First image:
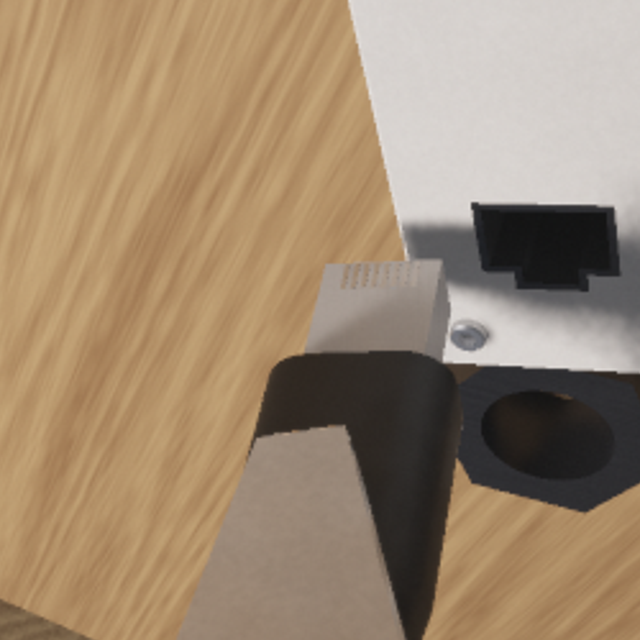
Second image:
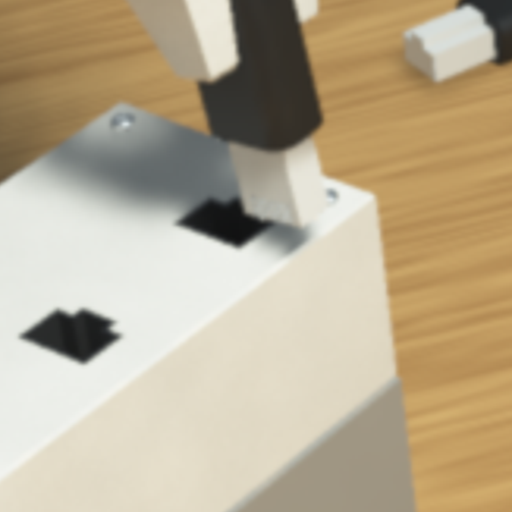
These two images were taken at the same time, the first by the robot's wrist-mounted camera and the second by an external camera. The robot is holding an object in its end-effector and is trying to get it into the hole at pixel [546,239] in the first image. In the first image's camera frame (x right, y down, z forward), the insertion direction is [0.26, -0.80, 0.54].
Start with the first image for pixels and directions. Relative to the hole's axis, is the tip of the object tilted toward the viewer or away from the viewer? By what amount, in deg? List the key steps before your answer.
If it were straight, the object would be seen about 47° from end-on
It's seen about 43° from end-on
Its tail end leans 47 - 43 = 4° toward the viewer, so its tip points away from the viewer
Final answer: 4 deg away
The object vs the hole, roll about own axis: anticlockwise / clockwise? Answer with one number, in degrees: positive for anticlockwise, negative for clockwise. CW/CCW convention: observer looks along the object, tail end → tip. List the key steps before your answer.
Across its tip, its midline runs from (332, 287) to (447, 283)
Matched to the hole, that would run from (332, 287) to (447, 283)
So it's rolled about 0°
Final answer: 0
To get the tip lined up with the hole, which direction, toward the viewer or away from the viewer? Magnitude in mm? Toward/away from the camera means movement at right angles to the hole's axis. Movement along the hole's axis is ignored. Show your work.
The first image: tip at (389, 285), hole at (546, 239)
The second image: tip at (287, 210), hole at (224, 223)
Let g be the gap along the axis, d the offset away from the first image's camera, and s the offset to the right in the first image
s ≈ -13.5 mm
In the first image it looks 8.0 mm out along the axis: 0.69 g + 0.72 d + 0.04 s = 8.0
In the second image it looks 9.9 mm across the axis (right is positive): 0.91 d - 0.41 s = 9.9
Solving: g = 7.4 mm, d = 4.8 mm
Final answer: 4.8 mm toward
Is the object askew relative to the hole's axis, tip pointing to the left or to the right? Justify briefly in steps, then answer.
Tip at (389, 285)
20 mm back along its center line: (358, 434)
If it were straight, that would be at (337, 438)
The difference has a component of 19.5 px to the right
At about 10.88 px/mm, that's 19.5 / 10.88 = 1.8 mm
Its tail end leans asin(1.8 / 20) = 5° that way, so its tip points to the left
Final answer: Left
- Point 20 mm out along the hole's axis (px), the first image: (505, 389)
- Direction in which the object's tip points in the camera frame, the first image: [0.16, -0.79, 0.60]
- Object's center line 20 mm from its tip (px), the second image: (260, 99)
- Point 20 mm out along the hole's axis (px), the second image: (209, 116)
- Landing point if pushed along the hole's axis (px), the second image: (293, 250)
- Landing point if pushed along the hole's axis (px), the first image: (406, 234)
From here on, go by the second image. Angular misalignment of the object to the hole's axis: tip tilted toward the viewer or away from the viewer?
Toward
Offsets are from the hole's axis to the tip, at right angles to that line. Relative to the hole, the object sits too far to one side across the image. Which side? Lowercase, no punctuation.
right
